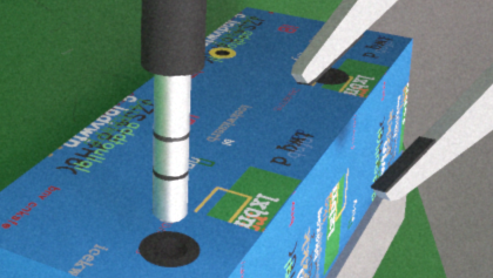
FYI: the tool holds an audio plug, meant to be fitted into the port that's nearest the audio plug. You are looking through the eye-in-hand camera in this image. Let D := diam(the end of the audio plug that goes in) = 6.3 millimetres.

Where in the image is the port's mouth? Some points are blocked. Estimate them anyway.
(169, 248)
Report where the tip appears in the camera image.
(169, 215)
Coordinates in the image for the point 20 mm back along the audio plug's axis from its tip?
(171, 116)
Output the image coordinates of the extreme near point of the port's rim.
(169, 259)
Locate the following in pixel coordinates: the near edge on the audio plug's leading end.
(169, 222)
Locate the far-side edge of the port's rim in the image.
(169, 238)
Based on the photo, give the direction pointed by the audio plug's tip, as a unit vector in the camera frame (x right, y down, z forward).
[0.00, 0.96, 0.29]
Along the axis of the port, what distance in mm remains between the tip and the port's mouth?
7 mm
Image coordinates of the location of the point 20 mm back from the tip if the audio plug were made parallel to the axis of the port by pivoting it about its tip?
(171, 116)
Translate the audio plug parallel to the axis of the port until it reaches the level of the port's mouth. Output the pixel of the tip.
(169, 248)
